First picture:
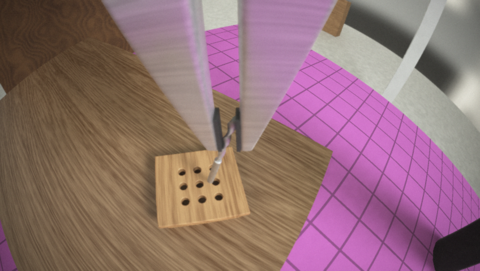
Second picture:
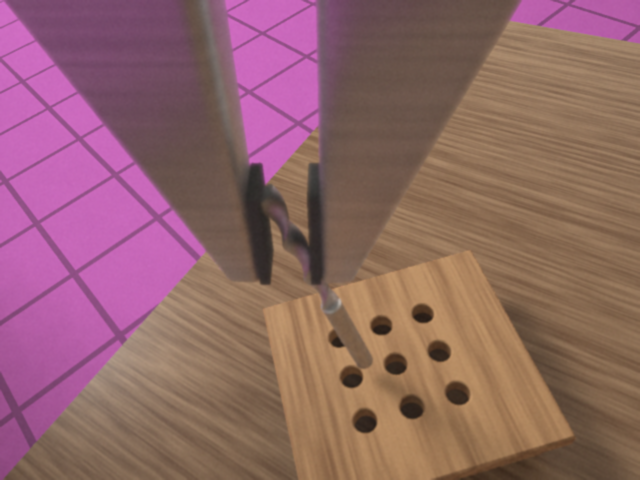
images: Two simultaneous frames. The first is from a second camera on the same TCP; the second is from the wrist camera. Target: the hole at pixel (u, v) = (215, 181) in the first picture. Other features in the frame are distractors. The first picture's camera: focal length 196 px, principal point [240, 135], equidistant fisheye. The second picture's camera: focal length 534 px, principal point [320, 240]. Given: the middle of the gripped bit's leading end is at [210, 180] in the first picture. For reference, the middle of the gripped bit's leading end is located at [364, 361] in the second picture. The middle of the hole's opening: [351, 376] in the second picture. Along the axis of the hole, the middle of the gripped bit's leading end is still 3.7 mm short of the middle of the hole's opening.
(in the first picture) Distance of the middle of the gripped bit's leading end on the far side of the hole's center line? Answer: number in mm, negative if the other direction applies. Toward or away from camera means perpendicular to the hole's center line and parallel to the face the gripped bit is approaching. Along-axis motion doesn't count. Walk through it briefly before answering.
The first picture: bottom at [210, 180], hole at [215, 181]
The second picture: bottom at [364, 361], hole at [351, 376]
Let g be the gap along the axis, d the offset away from the first picture's camera, and s the offset to the right in the first picture
s ≈ -3.3 mm
In the first picture it looks 0.4 mm out along the axis: 0.43 g + 0.9 d + 0.03 s = 0.4
In the second picture it looks 2.6 mm out along the axis: 0.42 g - 0.91 d + 0.05 s = 2.6
Solving: g = 3.8 mm, d = -1.3 mm
Answer: -1.3
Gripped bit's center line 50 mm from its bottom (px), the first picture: [231, 126]
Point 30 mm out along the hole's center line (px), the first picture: [215, 154]
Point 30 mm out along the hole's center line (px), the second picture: [336, 303]
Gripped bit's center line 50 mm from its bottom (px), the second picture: [277, 214]
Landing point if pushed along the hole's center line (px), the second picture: [366, 369]
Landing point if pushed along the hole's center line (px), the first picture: [210, 183]

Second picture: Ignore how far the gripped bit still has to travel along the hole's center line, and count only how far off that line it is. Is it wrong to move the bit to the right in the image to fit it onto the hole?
Yes

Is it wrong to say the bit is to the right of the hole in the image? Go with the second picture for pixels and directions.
No
